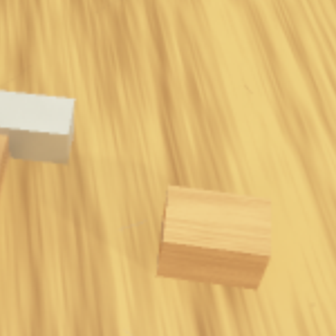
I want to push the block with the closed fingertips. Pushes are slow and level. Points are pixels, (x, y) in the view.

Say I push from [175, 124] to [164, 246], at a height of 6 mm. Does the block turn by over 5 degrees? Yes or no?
Yes
